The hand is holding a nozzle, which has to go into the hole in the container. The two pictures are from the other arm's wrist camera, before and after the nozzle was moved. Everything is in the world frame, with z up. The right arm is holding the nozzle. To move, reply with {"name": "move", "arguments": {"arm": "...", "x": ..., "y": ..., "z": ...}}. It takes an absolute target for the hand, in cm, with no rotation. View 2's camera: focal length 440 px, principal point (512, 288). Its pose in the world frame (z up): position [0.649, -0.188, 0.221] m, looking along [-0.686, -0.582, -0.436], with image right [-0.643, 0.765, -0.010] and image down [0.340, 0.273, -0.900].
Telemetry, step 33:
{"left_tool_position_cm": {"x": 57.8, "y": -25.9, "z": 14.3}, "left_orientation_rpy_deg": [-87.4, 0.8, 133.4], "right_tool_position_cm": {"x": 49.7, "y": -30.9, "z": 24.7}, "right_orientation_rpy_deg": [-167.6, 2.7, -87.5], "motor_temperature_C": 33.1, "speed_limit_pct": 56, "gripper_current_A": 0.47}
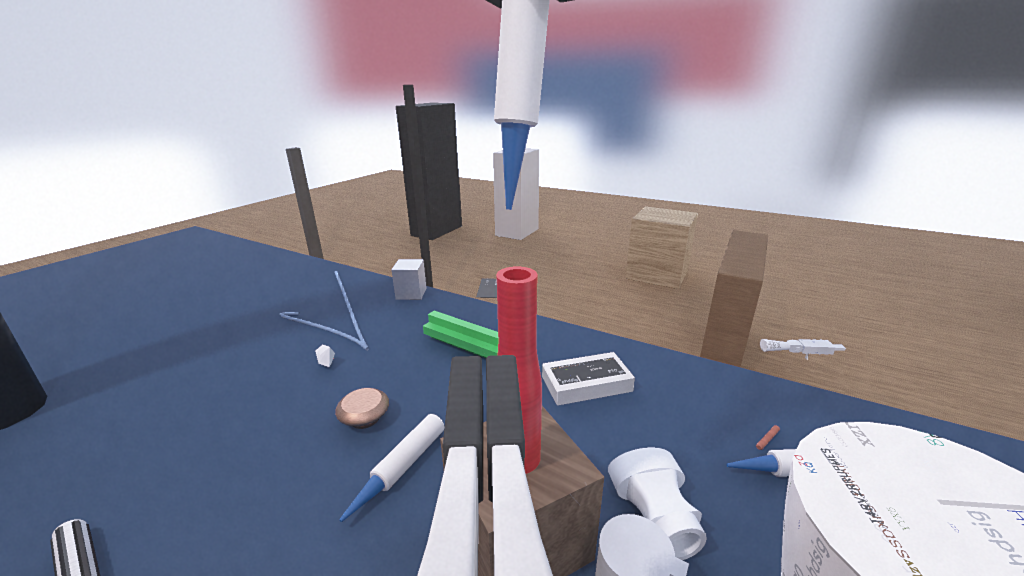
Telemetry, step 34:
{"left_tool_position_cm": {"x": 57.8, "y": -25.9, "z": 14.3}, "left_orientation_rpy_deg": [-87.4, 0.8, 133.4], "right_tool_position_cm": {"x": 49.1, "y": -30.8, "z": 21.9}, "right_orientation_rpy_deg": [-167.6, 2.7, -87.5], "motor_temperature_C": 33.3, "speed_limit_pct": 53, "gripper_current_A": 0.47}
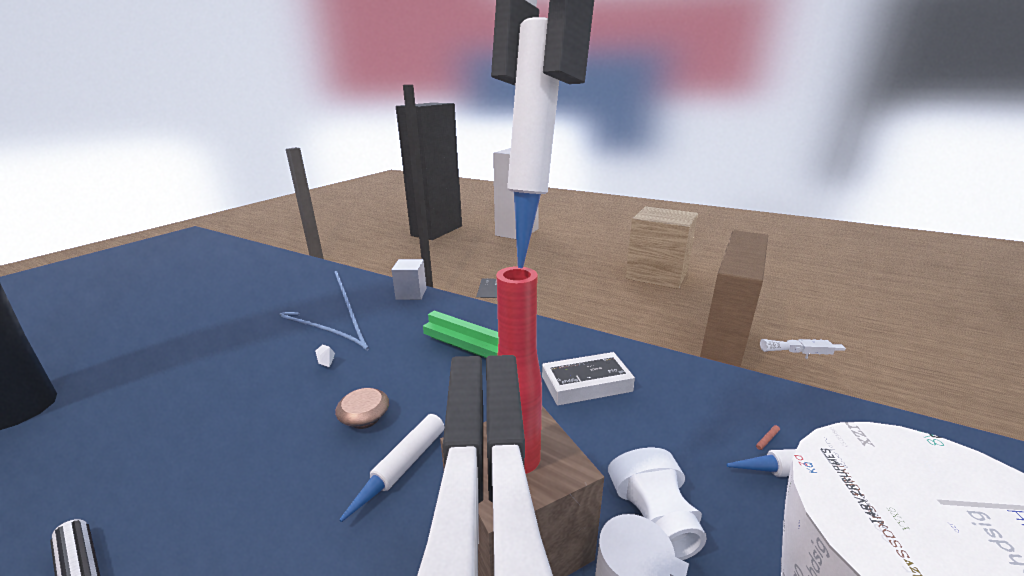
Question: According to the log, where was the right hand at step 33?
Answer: {"x": 49.7, "y": -30.9, "z": 24.7}

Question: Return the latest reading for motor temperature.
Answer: 33.3 C

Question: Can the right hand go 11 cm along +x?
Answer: {"name": "move", "arguments": {"arm": "right", "x": 60.1, "y": -30.8, "z": 21.9}}
